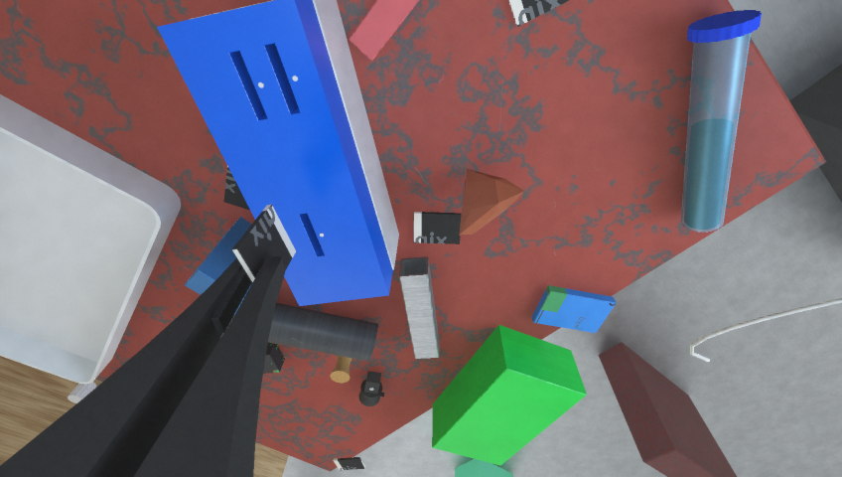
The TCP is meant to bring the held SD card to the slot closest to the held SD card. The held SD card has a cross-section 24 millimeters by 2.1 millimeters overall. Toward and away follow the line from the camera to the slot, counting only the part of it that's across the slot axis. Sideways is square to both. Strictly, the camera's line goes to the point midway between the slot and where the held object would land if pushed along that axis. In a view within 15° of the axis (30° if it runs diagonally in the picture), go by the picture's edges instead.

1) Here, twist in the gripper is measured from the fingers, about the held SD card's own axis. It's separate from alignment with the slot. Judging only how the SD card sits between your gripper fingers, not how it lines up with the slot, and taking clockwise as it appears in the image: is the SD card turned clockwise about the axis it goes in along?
No
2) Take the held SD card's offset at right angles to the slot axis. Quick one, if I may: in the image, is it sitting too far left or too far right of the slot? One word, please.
left
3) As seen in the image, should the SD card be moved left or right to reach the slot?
Right
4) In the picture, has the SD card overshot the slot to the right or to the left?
It has overshot to the left.
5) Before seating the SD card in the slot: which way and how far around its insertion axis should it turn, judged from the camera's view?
clockwise 3°
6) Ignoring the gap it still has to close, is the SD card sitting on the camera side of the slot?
Yes
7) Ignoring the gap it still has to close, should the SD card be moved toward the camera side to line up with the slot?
No
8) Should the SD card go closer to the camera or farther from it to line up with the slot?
Farther
